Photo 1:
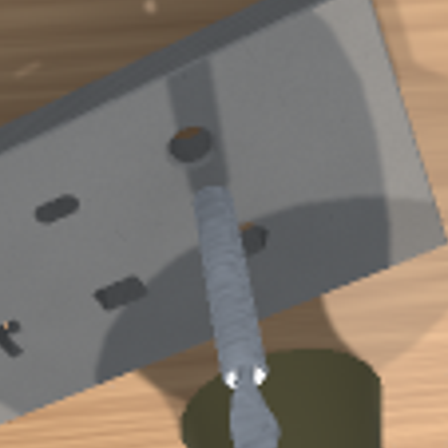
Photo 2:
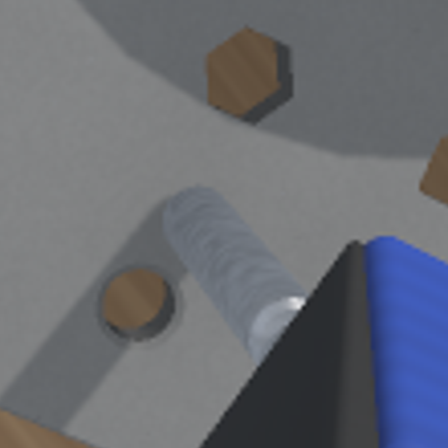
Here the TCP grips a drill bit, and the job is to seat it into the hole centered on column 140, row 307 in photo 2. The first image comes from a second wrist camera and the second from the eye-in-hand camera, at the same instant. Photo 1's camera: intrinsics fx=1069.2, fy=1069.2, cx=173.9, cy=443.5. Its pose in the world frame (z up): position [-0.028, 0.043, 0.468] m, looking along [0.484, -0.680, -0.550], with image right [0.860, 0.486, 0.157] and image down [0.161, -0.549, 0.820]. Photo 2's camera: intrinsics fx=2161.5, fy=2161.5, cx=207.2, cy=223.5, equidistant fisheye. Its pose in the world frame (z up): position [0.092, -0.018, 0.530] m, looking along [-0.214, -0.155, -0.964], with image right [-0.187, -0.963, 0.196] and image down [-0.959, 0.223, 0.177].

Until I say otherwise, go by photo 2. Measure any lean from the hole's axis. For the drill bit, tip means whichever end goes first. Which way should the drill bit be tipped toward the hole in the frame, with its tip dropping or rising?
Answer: dropping

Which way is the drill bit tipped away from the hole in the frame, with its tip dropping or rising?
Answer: rising

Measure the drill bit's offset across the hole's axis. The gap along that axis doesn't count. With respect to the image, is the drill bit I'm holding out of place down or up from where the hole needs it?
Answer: up

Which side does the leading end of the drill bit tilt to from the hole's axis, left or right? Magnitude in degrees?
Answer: 0°

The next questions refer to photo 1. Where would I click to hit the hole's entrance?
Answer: (191,148)

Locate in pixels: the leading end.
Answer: (212,198)

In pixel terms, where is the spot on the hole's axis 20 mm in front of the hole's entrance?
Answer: (215,244)

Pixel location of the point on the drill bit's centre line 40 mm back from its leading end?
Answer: (249,398)

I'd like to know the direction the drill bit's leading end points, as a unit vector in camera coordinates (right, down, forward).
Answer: [-0.10, -0.80, 0.59]

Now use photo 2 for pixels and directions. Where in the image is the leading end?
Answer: (195,218)

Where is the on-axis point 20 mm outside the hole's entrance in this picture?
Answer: (181,360)

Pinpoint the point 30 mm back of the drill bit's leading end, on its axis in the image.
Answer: (273,316)

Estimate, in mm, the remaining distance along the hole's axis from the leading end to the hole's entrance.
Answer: 1.8 mm

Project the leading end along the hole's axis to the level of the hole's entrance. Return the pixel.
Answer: (192,215)

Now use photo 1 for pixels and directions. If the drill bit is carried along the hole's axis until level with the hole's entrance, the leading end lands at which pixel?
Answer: (210,190)
